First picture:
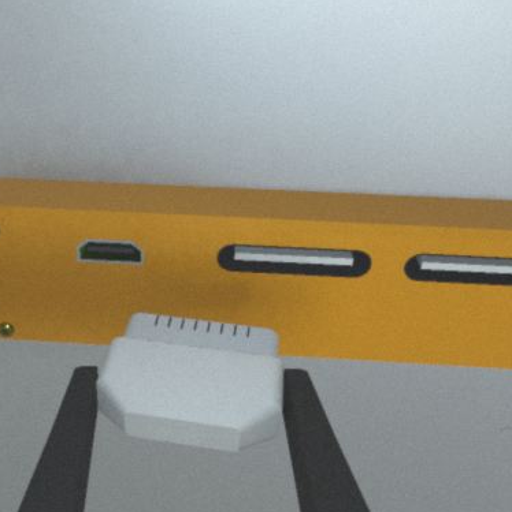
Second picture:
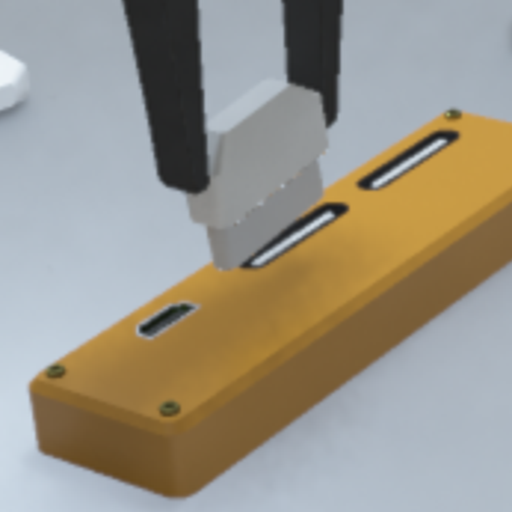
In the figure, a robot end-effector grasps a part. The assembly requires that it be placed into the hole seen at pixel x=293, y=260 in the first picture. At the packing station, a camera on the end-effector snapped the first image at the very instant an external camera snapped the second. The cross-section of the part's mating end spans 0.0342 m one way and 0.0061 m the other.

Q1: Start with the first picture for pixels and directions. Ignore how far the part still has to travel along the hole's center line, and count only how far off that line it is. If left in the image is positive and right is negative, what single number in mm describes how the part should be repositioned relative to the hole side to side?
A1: -21.4 mm

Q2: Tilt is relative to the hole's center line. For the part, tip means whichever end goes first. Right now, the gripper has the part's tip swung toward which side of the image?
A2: Right

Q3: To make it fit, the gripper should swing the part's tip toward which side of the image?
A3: Left
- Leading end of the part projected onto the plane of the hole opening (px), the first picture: (204, 295)
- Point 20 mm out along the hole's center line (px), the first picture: (301, 315)
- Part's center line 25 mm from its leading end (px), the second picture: (250, 125)
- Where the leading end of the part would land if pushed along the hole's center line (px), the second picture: (276, 285)
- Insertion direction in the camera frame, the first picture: [0.08, -0.50, 0.86]
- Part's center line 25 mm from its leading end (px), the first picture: (185, 413)
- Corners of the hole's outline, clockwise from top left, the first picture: (221, 245), (370, 252), (365, 276), (220, 269)
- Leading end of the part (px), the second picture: (270, 229)

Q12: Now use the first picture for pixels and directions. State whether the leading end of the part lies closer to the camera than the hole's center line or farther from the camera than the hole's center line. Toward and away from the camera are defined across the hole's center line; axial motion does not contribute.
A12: Farther
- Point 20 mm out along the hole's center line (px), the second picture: (284, 151)
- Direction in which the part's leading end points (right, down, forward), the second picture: [0.14, 0.85, 0.51]
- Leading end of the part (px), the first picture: (203, 330)
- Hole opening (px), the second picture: (293, 235)
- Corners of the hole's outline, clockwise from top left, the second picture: (232, 263), (328, 201), (352, 207), (256, 270)
